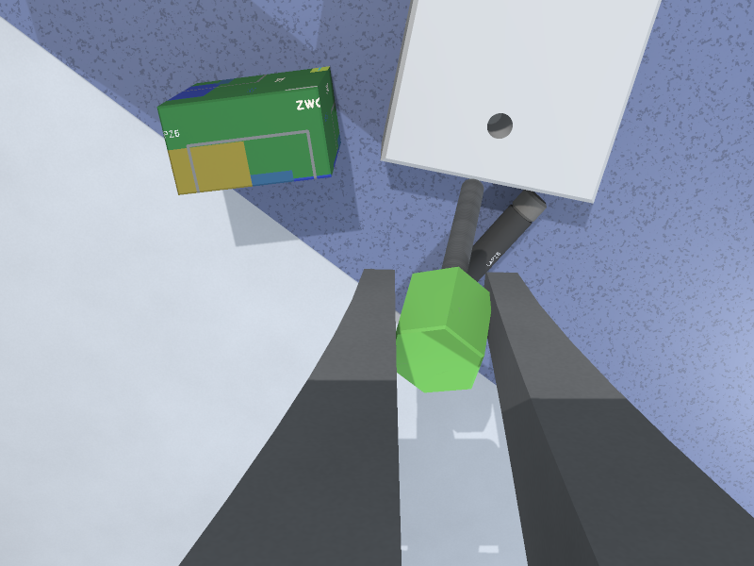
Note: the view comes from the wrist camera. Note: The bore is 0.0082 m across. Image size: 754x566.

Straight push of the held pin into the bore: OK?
Not yet. Swing the held pin's tail end 12 degrees right and 17 degrees up in the image, pivoting on its tip. Move the held pin 1.27 cm right and 0.85 cm up in the image. Then slide it straight in.
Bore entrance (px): x=499, y=126
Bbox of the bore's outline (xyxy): [487, 113, 512, 138]
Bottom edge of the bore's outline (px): x=499, y=138
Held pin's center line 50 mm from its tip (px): x=445, y=310
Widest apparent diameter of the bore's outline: 26 px
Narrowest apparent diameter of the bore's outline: 25 px
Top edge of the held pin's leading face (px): x=472, y=178
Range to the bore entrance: 23.9 cm
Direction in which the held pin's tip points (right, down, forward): [0.22, -0.64, 0.74]
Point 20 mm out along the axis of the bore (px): x=509, y=139
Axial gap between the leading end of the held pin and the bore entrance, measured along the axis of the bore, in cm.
Can't tell exactly when looking along the axis: about 2.80 to 5.30 cm. A side view would settle it.
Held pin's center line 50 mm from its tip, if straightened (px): x=497, y=255
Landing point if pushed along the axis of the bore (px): x=459, y=152
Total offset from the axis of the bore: 1.53 cm
